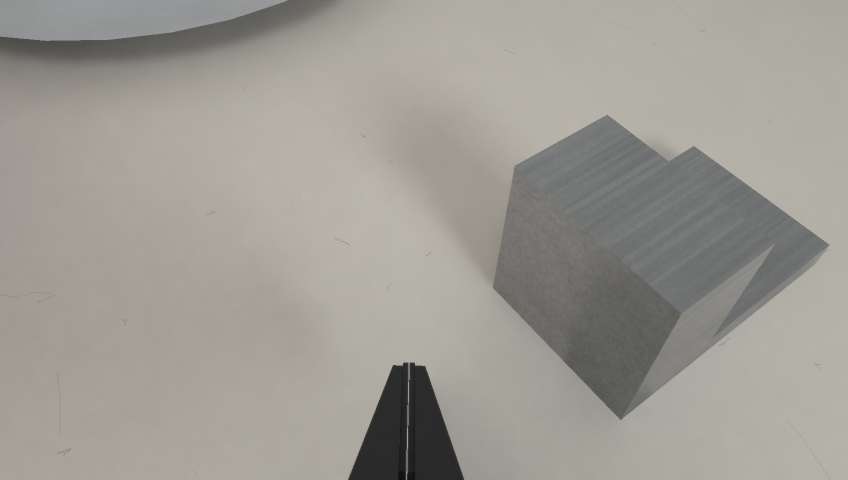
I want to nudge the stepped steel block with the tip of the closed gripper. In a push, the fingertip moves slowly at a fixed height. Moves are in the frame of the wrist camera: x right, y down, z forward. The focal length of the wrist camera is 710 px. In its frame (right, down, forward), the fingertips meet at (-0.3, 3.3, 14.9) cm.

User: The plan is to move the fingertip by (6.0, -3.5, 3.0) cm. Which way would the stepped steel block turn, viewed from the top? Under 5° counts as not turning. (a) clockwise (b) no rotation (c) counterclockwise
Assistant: b
